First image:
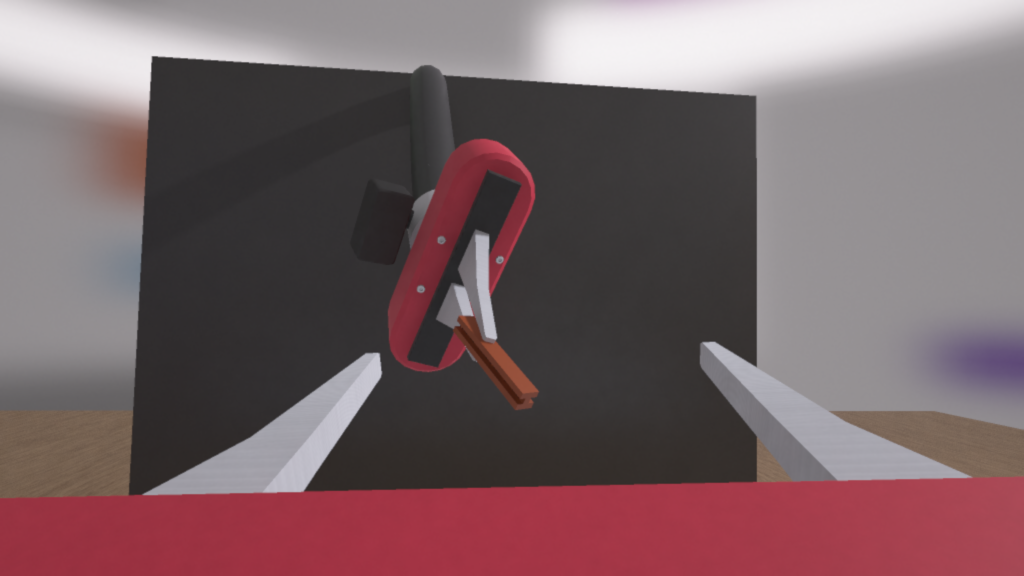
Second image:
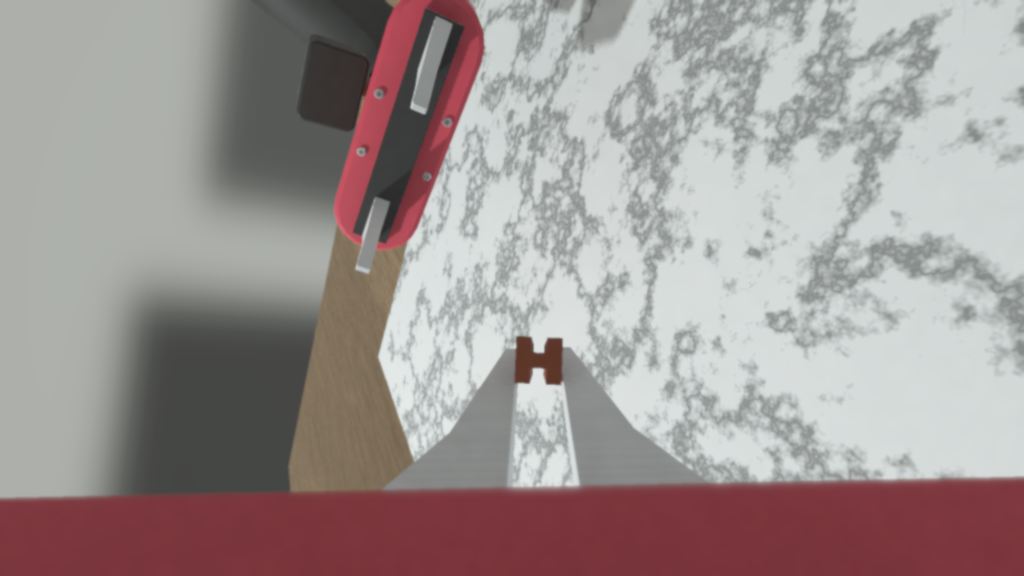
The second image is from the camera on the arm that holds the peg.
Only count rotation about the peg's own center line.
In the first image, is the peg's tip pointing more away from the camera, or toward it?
Toward
